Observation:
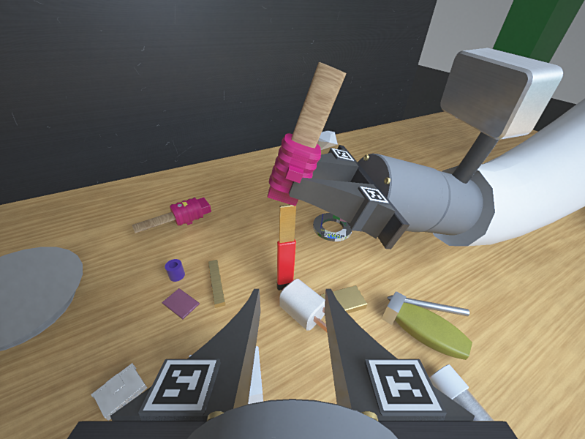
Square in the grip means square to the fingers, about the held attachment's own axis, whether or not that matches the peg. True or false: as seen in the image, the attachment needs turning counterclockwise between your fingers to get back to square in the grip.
True
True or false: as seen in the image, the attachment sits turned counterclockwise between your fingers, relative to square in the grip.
False
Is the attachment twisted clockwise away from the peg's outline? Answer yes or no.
Yes
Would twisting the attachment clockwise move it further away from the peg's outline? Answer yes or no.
Yes
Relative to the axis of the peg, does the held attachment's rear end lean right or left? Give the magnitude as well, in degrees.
17 degrees right
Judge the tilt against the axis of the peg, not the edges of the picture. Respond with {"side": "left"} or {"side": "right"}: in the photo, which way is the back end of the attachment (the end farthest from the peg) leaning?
{"side": "right"}
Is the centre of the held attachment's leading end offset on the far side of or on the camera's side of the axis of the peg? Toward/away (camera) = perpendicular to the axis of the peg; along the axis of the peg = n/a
Camera's side
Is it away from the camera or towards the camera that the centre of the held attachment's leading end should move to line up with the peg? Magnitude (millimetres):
8.7 mm away
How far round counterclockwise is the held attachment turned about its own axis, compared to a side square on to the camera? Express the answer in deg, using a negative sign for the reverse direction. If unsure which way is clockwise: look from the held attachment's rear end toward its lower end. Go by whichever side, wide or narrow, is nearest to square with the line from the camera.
8
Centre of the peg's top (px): (288, 205)
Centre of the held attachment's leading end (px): (282, 198)
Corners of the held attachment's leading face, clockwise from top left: (268, 189), (296, 198), (295, 206), (266, 197)
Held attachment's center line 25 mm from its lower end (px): (293, 169)
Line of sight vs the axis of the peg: 53 degrees
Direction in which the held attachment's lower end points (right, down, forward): [-0.33, 0.76, 0.56]
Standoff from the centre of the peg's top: 12.9 mm
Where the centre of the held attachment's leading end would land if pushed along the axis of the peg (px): (281, 211)
